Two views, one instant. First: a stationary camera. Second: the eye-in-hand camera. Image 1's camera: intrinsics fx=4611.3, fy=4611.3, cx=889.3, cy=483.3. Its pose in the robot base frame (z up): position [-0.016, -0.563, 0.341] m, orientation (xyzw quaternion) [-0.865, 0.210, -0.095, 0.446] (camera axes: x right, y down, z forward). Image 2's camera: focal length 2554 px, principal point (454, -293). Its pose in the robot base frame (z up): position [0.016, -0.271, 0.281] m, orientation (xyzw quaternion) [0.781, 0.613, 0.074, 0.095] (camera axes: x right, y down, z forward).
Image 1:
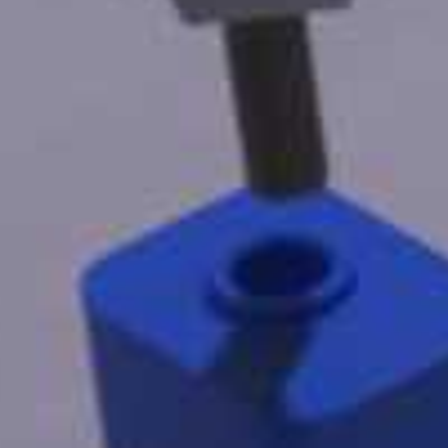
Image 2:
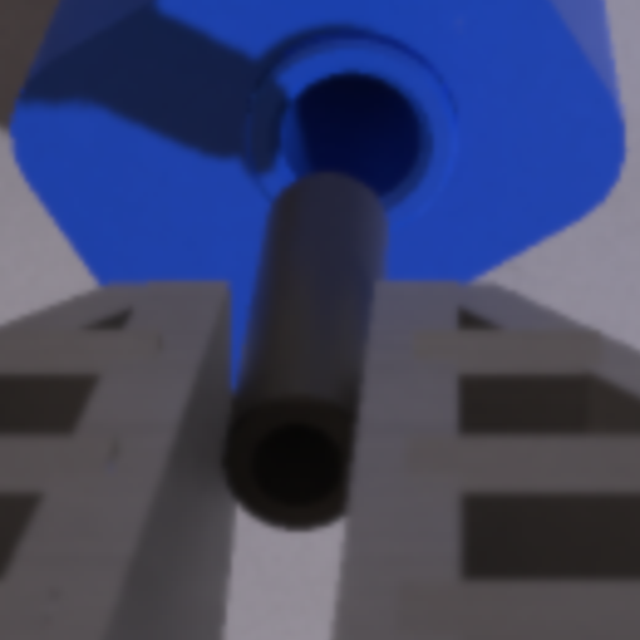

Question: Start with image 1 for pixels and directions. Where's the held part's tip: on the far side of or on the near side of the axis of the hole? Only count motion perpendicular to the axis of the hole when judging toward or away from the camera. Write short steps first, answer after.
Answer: Image 1: tip at (288, 178), hole at (279, 264)
Image 2: tip at (326, 231), hole at (350, 142)
Let g be the gap along the axis, d the offset away from image 1's camera, and s the offset to the right in image 1
s ≈ 1.3 mm
In image 1 it looks 6.1 mm out along the axis: 0.84 g + 0.54 d = 6.1
In image 2 it looks -0.7 mm across the axis (right is positive): 1.0 d + 0.05 s = -0.7
Solving: g = 7.8 mm, d = -0.8 mm
So: Near side

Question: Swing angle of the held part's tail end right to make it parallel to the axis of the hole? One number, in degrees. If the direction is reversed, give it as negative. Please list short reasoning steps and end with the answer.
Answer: Tip at (288, 178)
10 mm back along its center line: (269, 58)
If it were straight, that would be at (273, 57)
The difference has a component of 4.1 px left
At about 14.28 px/mm, that's 4.1 / 14.28 = 0.3 mm
Its tail end leans asin(0.3 / 10) = 2° that way, so its tip points right
So: 2

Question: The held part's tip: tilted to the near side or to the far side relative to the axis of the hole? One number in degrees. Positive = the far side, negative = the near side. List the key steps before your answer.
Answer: If it were straight, the held part would be seen about 59° from end-on
It's seen about 58° from end-on
Its tail end leans 59 - 58 = 1° to the near side, so its tip points to the far side
So: 1
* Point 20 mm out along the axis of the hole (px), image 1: (251, 26)
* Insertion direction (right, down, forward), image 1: [0.02, 0.81, 0.58]
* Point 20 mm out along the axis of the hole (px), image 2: (332, 326)
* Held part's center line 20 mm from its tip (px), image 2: (301, 430)
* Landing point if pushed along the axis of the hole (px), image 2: (334, 165)
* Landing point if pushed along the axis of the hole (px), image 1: (298, 268)
